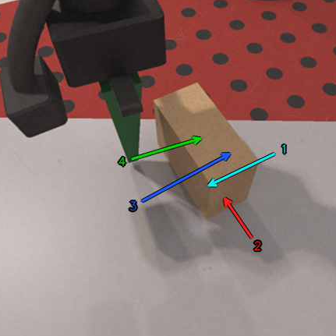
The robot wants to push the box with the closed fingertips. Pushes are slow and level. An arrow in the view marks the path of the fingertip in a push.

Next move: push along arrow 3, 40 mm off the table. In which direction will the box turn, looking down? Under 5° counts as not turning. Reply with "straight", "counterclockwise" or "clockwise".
counterclockwise
